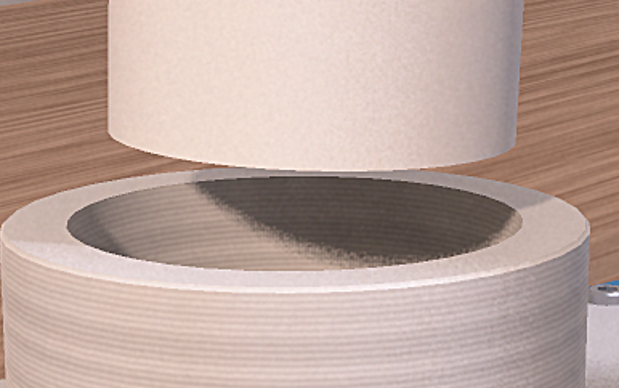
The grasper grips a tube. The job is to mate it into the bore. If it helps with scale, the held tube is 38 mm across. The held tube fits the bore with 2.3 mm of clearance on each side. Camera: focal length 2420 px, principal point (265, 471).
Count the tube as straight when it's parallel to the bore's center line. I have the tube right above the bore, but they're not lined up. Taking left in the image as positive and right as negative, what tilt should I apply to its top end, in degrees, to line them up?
2°
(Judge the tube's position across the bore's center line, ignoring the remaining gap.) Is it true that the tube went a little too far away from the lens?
Yes
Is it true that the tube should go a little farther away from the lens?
No
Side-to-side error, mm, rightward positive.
1.7 mm
